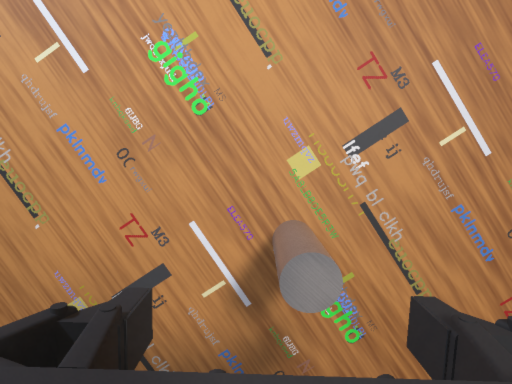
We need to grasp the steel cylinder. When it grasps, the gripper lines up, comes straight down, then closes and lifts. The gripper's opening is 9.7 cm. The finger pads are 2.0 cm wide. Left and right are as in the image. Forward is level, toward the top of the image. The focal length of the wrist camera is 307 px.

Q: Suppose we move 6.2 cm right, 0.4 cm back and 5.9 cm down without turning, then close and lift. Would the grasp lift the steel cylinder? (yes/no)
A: no

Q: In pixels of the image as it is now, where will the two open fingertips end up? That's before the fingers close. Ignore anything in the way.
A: [296, 268] and [466, 273]

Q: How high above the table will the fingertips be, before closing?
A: 6.7 cm
